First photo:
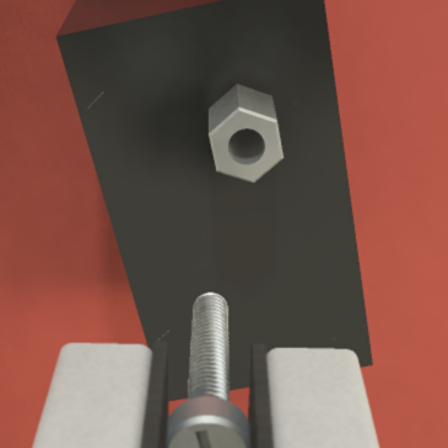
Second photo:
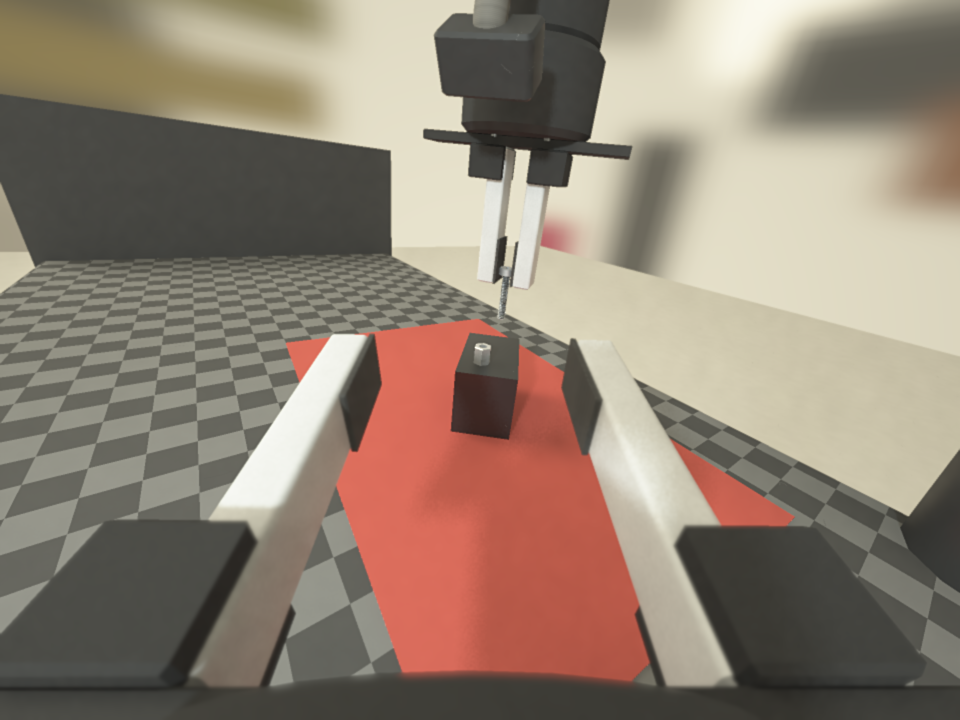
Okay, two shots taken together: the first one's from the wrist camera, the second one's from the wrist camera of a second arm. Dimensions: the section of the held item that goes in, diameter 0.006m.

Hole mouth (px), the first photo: x=246, y=146
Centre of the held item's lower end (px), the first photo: x=210, y=307
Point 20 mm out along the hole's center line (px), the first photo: x=251, y=193
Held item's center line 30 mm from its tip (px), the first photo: x=208, y=410
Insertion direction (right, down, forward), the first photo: [-0.02, -0.56, 0.83]
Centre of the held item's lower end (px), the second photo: x=500, y=318
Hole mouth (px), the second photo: x=483, y=346
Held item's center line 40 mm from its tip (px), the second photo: x=507, y=268
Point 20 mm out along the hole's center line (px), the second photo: x=485, y=321
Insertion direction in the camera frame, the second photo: [-0.10, 0.91, 0.41]
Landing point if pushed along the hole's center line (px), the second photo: x=498, y=338
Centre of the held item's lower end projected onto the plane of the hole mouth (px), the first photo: x=210, y=260
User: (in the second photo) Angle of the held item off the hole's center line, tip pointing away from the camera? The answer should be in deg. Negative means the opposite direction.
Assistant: 2
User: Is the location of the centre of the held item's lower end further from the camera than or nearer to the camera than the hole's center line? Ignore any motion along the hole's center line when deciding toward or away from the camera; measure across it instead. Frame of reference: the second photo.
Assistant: Further
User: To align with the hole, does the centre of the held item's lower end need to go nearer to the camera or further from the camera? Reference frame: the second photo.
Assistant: Nearer
